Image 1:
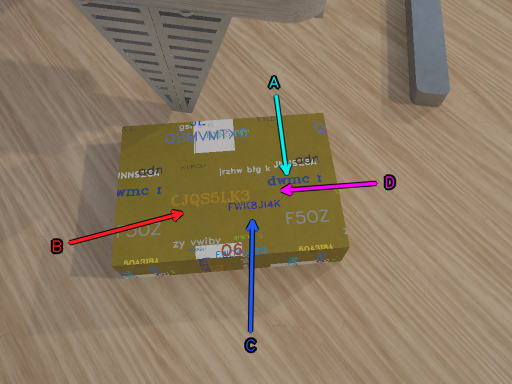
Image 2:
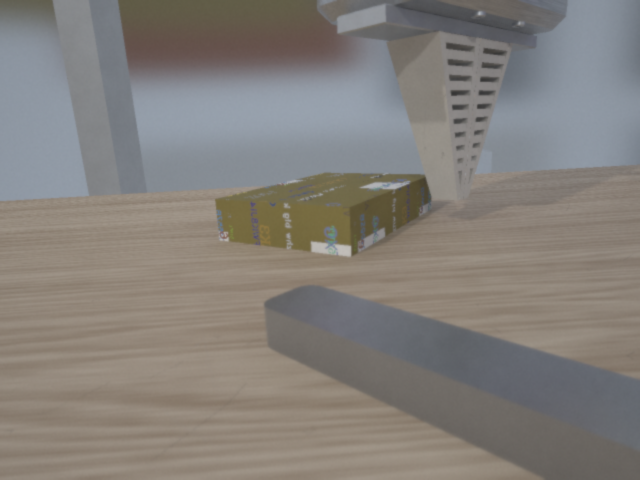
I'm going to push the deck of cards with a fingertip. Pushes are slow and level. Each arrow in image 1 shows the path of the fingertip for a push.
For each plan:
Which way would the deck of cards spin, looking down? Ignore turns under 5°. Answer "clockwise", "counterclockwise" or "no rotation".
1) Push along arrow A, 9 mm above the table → clockwise
